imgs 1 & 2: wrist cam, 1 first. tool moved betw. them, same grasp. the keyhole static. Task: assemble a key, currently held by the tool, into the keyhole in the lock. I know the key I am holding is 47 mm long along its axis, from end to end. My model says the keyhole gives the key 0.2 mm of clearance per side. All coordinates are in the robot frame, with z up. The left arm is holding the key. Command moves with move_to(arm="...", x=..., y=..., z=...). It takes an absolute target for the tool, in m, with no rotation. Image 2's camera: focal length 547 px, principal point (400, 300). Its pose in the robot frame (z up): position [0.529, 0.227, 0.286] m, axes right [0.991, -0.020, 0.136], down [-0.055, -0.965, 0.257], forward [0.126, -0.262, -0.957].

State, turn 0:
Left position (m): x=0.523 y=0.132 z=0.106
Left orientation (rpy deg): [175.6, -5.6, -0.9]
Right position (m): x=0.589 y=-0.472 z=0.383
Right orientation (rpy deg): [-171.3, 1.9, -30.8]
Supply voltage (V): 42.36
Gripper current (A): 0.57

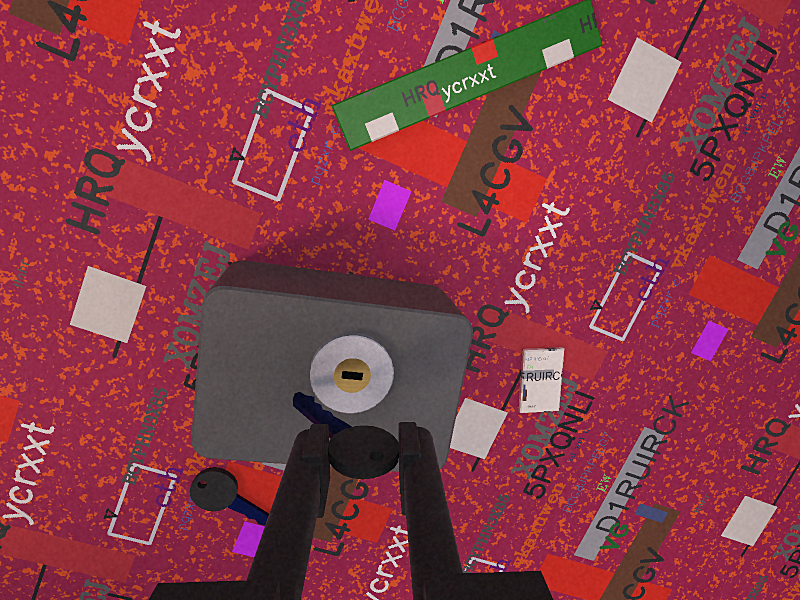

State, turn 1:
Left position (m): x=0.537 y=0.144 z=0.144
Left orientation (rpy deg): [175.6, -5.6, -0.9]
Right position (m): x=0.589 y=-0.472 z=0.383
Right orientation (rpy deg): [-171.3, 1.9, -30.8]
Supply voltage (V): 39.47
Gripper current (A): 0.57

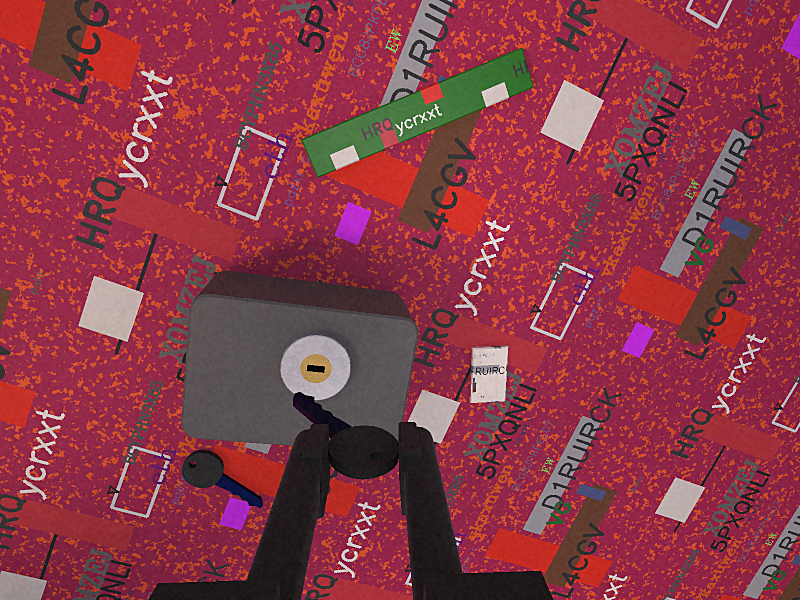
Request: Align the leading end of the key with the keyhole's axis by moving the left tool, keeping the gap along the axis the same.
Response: move_to(arm="left", x=0.542, y=0.136, z=0.144)
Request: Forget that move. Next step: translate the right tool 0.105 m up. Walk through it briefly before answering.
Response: Now at x=0.589 y=-0.472 z=0.383
Move by x=0.000 y=0.000 z=0.105
x: 0.589 + 0.000 = 0.589
y: -0.472 + 0.000 = -0.472
z: 0.383 + 0.105 = 0.488
Final answer: move_to(arm="right", x=0.589, y=-0.472, z=0.488)
